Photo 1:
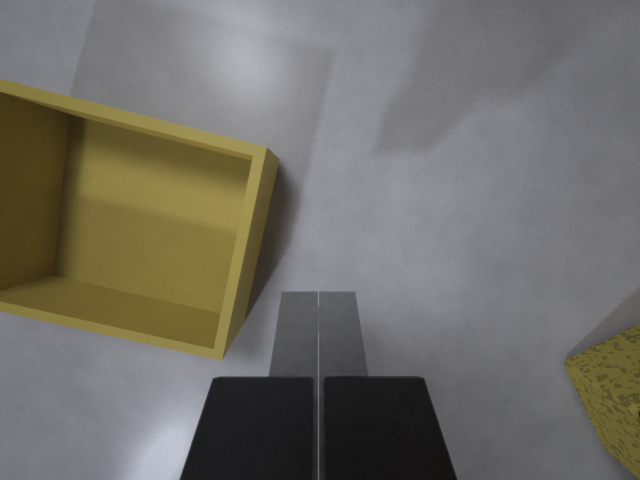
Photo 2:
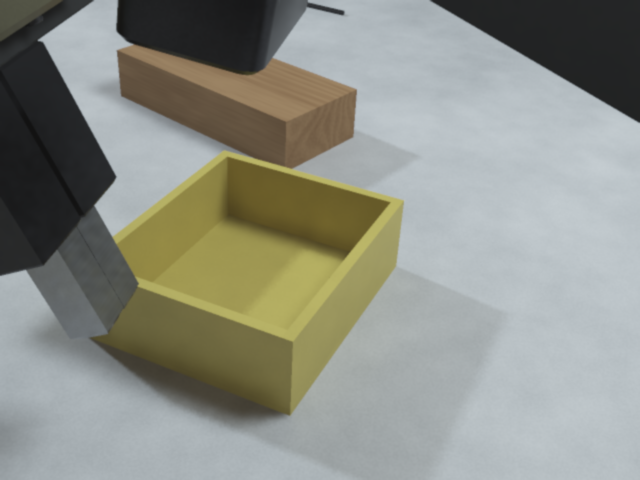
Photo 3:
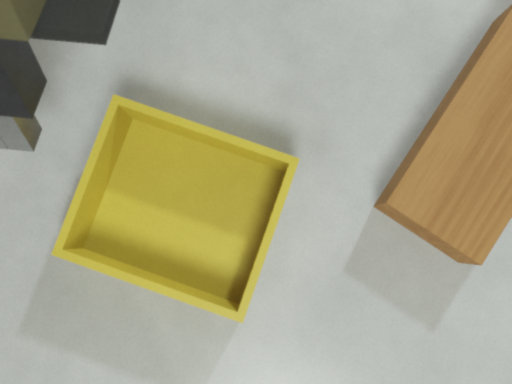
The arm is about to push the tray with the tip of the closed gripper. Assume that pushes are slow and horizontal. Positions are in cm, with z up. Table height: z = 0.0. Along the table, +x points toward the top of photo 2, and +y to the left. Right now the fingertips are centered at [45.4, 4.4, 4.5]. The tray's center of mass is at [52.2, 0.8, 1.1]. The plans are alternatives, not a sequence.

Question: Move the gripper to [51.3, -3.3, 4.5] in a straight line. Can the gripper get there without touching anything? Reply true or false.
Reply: true

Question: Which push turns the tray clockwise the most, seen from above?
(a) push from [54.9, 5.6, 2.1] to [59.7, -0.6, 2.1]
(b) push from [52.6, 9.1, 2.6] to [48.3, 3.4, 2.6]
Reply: (a)

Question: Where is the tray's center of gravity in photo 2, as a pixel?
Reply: [252, 275]

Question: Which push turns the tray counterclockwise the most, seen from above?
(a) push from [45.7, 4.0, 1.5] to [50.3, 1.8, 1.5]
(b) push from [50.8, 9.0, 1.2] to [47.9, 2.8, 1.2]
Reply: (b)

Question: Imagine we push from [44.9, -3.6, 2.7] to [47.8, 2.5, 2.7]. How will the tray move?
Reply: It slides, and turns clockwise by about 30° (seen from above).

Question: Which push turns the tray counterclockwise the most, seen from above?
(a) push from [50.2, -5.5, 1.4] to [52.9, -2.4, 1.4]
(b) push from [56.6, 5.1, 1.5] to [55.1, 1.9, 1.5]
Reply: (a)

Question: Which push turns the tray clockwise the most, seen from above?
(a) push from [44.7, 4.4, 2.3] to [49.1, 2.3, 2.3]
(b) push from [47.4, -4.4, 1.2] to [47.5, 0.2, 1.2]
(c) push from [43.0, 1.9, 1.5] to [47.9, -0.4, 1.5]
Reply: (b)

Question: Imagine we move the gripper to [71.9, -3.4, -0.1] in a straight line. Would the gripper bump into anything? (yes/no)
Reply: yes

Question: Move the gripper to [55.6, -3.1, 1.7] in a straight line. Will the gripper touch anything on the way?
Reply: Yes

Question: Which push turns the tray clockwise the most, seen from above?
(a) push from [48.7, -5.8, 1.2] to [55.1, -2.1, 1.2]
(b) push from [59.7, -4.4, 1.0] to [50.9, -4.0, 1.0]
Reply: (b)
